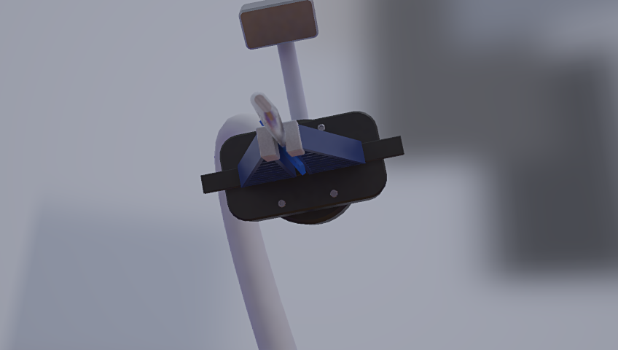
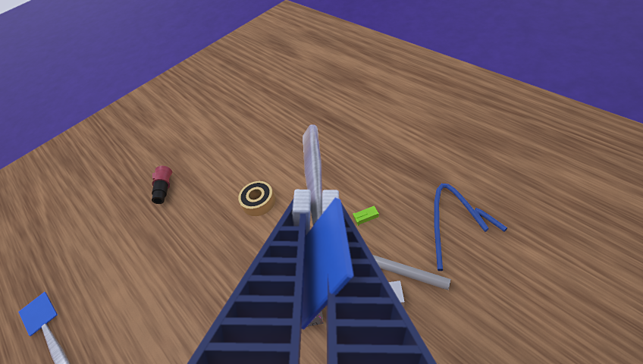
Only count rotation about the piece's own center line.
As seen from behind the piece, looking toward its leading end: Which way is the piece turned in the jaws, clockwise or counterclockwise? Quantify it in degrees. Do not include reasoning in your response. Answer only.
clockwise, 30°
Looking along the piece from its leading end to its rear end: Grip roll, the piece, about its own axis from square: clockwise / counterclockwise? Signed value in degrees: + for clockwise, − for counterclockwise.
-30
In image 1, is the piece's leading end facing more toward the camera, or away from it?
toward
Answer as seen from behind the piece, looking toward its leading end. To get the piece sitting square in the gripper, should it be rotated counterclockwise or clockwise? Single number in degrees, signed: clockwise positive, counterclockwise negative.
-30
